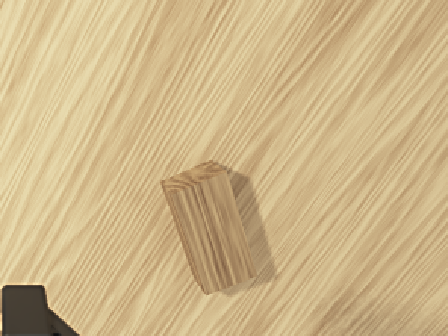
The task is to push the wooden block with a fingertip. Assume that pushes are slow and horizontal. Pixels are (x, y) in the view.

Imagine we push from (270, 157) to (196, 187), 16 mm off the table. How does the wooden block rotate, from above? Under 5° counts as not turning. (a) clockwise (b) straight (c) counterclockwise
c
